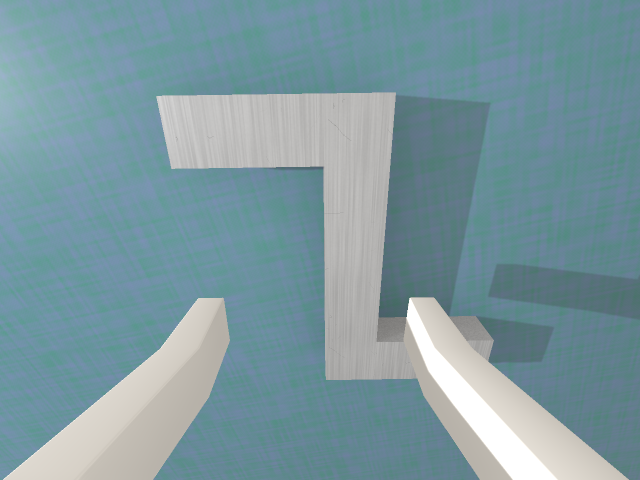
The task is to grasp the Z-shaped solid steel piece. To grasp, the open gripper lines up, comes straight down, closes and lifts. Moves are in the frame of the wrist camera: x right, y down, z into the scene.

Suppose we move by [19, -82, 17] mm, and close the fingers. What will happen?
A finger hits the Z-shaped solid steel piece on the way in.

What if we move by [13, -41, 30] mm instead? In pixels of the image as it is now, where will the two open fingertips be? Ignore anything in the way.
[276, 211] and [417, 211]

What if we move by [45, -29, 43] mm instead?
[344, 240] and [472, 240]

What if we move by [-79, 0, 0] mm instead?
[4, 320] and [184, 320]

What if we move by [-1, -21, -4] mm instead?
[220, 260] and [406, 260]

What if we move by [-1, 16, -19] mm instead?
[204, 390] and [420, 390]

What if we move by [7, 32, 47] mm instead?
[268, 358] and [394, 358]
